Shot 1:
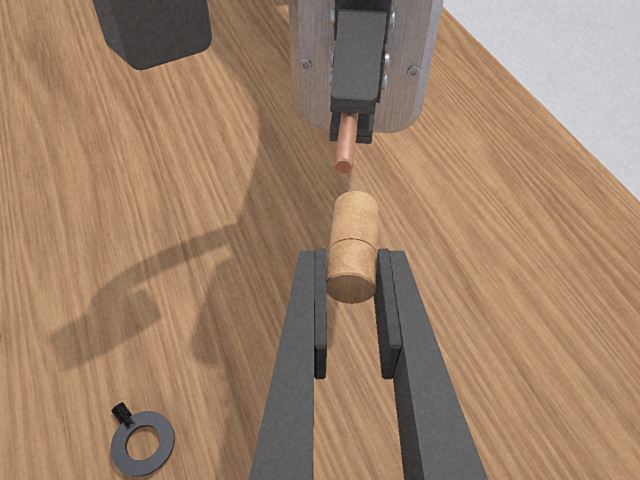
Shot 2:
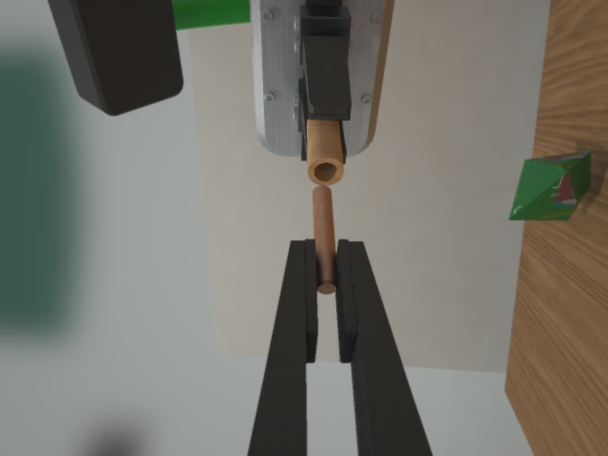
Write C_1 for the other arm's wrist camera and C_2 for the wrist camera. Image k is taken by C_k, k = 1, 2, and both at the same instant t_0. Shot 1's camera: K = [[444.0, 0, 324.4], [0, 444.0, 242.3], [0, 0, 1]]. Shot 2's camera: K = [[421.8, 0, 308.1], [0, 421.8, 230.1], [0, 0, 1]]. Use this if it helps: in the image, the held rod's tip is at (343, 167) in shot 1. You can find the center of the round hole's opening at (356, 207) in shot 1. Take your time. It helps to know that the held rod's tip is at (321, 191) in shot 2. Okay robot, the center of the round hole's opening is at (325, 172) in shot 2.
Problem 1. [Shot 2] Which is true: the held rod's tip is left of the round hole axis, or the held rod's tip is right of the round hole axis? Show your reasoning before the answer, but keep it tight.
Leading end at (321, 191), round hole at (325, 172)
Gap along the axis ≈ 12.6 mm
Pushed straight in, it lands at (320, 160)
Its miss has a component of 4.9 px left
Scale that way ≈ 3.59 px/mm
Offset = 4.9 / 3.59 = 1.4 mm
So: Left

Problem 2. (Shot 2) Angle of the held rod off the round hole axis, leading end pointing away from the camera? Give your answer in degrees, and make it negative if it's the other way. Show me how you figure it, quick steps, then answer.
If it were straight, the held rod would be seen about 42° from end-on
It's seen about 42° from end-on
Its back end leans 42 - 42 = 0°
So: 0

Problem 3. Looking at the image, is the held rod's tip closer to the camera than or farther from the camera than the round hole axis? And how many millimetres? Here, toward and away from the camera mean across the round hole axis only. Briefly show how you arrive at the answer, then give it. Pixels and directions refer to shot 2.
Shot 2: leading end at (321, 191), round hole at (325, 172)
Shot 1: leading end at (343, 167), round hole at (356, 207)
Let g be the gap along the axis, d the offset away from shot 2's camera, and s the offset to the right in shot 2
s ≈ -1.4 mm
In shot 2 it looks 4.7 mm out along the axis: 0.63 g + 0.77 d + 0.01 s = 4.7
In shot 1 it looks -4.0 mm across the axis (right is positive): 0.99 d - 0.11 s = -4.0
Solving: g = 12.6 mm, d = -4.2 mm
So: Closer, 4.2 mm
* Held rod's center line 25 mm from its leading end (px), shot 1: (349, 113)
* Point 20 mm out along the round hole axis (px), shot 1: (360, 156)
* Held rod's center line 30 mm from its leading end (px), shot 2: (327, 288)
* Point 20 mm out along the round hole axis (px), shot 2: (329, 223)
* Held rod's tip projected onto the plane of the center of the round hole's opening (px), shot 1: (339, 200)
